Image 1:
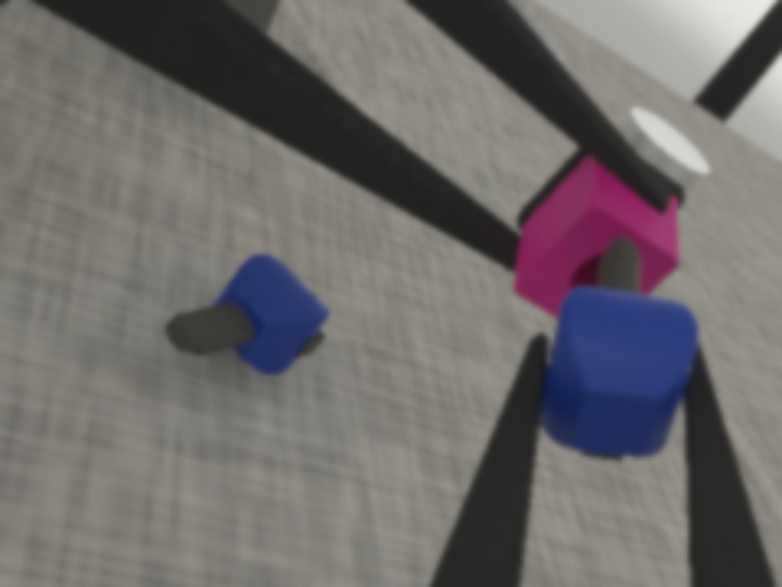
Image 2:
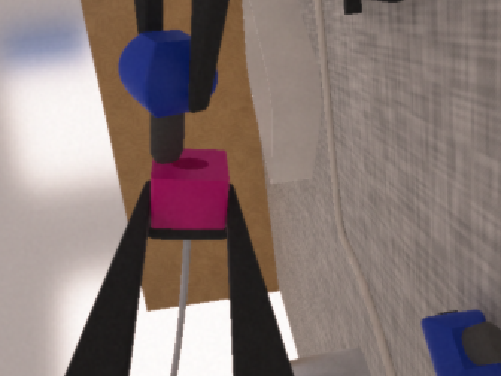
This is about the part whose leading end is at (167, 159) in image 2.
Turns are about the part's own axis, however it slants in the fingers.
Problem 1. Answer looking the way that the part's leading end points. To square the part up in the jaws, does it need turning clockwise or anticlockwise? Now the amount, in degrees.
Anticlockwise, 9 degrees
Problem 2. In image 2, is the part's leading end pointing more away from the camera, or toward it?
Away
